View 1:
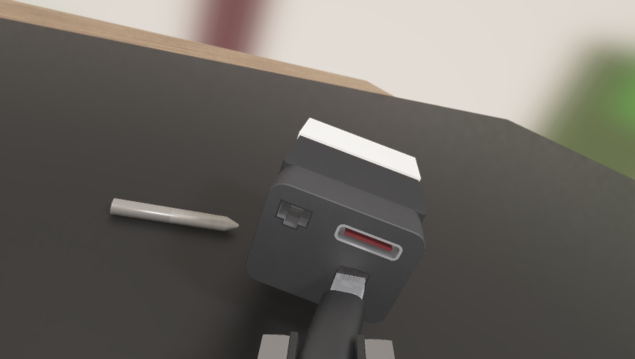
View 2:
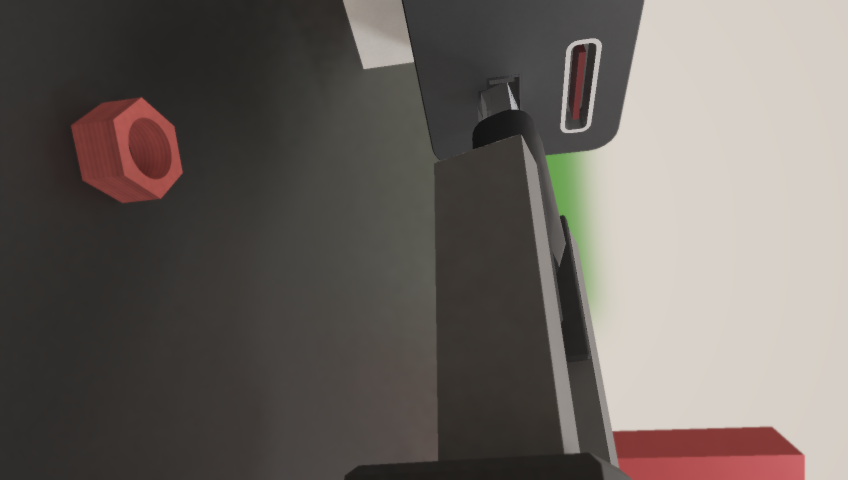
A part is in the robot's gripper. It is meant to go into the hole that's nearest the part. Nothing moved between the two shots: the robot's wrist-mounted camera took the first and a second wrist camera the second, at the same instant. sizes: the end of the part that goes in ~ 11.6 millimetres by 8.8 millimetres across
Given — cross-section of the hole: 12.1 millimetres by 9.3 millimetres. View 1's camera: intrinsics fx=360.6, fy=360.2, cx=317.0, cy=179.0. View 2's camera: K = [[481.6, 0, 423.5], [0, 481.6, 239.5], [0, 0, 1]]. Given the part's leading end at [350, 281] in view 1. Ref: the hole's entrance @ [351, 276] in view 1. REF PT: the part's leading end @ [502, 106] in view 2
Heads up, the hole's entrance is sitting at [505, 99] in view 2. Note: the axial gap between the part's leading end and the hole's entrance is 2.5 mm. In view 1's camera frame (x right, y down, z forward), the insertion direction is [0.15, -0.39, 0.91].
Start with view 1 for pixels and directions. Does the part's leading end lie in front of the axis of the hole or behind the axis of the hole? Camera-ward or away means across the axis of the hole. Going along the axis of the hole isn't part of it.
behind

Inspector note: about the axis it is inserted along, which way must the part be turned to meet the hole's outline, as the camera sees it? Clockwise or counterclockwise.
clockwise

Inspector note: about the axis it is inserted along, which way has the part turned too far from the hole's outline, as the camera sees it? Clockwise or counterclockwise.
counterclockwise

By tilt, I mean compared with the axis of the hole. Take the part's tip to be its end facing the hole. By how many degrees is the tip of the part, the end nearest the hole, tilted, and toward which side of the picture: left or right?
7° to the right

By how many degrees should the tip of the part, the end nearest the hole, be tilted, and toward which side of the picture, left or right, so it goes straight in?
7° to the left

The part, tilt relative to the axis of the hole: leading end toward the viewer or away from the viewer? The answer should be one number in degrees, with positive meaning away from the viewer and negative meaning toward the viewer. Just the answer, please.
2

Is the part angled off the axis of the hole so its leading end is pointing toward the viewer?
no
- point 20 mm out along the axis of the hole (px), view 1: [348, 311]
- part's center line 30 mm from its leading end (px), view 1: [333, 336]
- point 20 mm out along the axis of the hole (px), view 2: [512, 156]
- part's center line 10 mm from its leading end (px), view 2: [505, 129]
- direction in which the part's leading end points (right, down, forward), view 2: [0.03, -0.72, 0.69]
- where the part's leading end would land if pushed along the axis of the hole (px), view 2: [501, 99]
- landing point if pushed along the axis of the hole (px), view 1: [350, 277]

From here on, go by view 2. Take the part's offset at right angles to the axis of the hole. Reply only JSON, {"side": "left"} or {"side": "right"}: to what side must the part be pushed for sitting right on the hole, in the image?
{"side": "right"}

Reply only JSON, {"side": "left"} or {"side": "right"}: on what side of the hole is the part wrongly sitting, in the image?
{"side": "left"}
